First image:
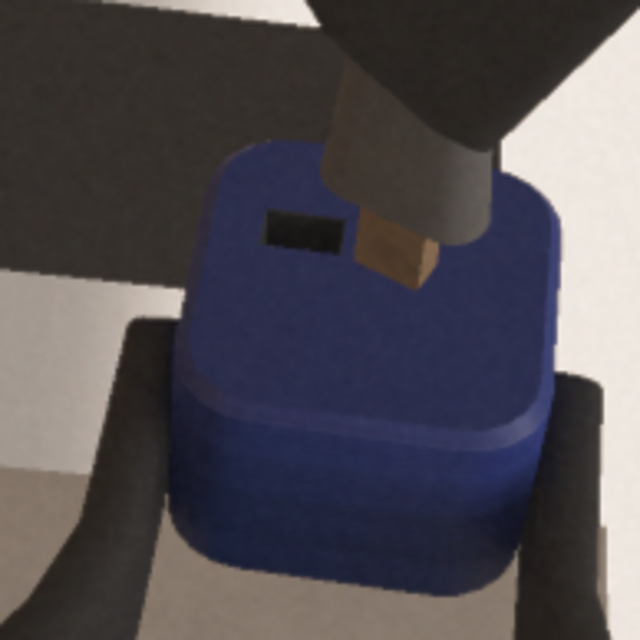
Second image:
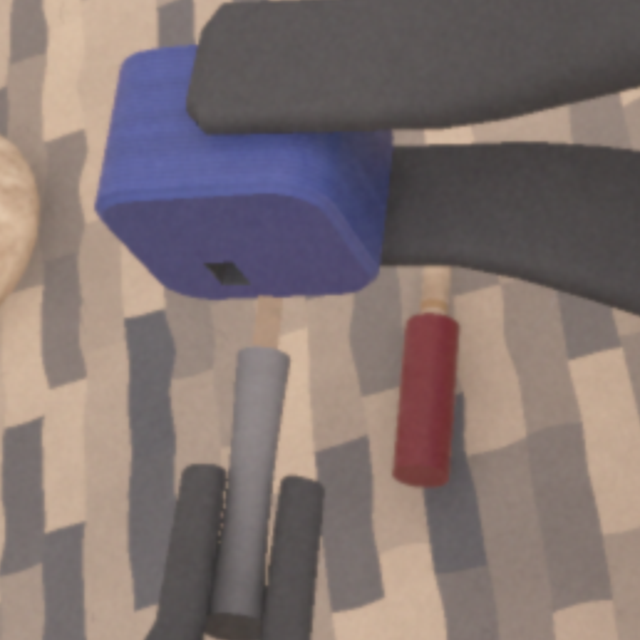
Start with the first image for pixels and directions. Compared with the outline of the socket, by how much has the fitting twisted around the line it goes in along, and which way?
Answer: Clockwise, 23°.
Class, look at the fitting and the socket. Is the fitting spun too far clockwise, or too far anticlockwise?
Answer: clockwise
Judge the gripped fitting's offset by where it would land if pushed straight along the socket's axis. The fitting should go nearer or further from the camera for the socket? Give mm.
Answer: Further, 7.7 mm.
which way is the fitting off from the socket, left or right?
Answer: right
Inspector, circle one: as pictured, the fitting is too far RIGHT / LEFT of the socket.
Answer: Right
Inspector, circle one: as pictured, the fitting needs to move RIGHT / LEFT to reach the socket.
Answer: Left
